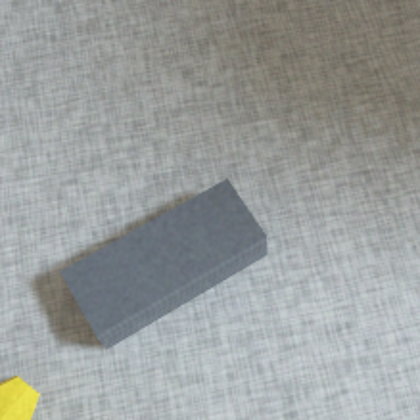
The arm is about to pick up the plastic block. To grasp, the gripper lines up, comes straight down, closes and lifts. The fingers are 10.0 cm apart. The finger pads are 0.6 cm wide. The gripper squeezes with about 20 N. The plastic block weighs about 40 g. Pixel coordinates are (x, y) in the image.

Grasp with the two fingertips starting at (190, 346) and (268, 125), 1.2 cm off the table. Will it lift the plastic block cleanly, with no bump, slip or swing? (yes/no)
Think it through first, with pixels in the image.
Way in: clear.
The fingers overlap it by 0.8 cm from their tips.
They meet a corner or a slope.
That's too steep for friction to hold.
Answer: no
